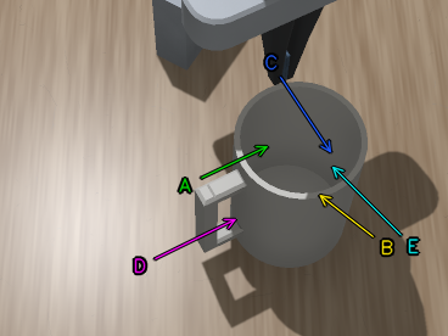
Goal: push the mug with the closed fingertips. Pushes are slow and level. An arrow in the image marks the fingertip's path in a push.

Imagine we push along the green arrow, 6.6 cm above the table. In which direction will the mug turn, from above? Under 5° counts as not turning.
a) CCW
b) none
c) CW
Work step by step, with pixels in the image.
The push goes from [201, 177] to [266, 146].
In the image, it goes mostly right.
The center of mass is at [284, 188]. Projected to the push's height, it's at [286, 173].
The push's line passes above the center of mass.
Pushing right, above the center of mass, turns it clockwise.
Answer: c
